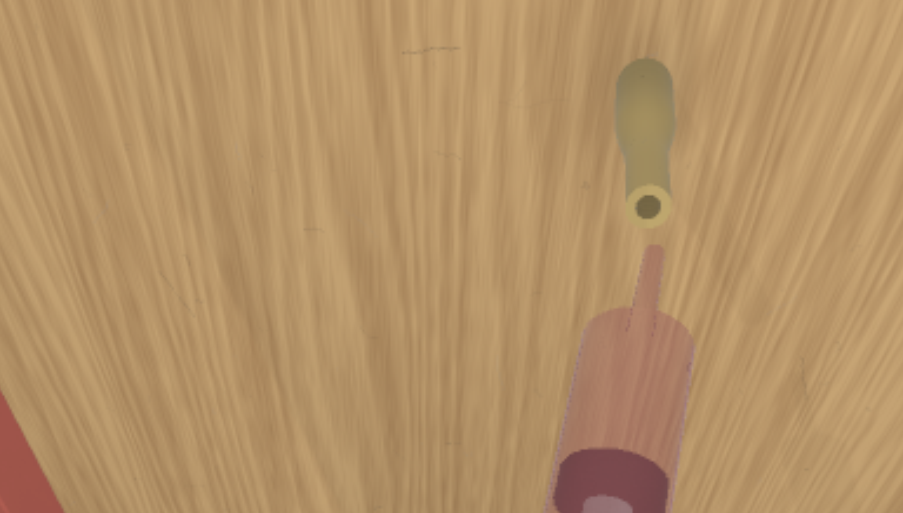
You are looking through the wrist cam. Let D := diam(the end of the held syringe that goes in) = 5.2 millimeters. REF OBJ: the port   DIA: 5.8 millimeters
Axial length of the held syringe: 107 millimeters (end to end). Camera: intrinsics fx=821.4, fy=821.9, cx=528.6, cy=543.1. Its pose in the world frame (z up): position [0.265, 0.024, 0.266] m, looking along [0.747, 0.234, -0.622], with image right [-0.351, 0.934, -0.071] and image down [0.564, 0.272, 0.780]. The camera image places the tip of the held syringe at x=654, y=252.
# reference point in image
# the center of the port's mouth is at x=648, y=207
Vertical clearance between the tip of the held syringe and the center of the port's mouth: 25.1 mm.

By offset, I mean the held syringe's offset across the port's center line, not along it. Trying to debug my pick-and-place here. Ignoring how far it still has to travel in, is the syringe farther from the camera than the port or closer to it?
Closer
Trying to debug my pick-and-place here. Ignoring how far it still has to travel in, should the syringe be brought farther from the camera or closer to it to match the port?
Farther
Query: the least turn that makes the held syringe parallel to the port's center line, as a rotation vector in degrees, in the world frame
[-2, -15, 0]
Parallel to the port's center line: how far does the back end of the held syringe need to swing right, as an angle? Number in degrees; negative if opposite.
9
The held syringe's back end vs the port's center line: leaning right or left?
left
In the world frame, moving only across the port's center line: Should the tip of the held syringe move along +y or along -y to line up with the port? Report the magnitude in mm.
+y, 1.3 mm
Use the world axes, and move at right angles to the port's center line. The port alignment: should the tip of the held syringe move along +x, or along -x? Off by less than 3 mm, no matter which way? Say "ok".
+x
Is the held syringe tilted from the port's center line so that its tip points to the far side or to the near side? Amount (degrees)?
near side, 12°
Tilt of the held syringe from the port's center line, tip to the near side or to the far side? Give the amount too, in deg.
near side, 12°
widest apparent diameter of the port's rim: 26 px
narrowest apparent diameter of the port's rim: 24 px
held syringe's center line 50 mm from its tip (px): x=616, y=461
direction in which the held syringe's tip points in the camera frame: [0.20, -0.89, 0.42]
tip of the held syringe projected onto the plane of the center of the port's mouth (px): x=651, y=188
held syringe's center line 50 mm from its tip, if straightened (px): x=661, y=422
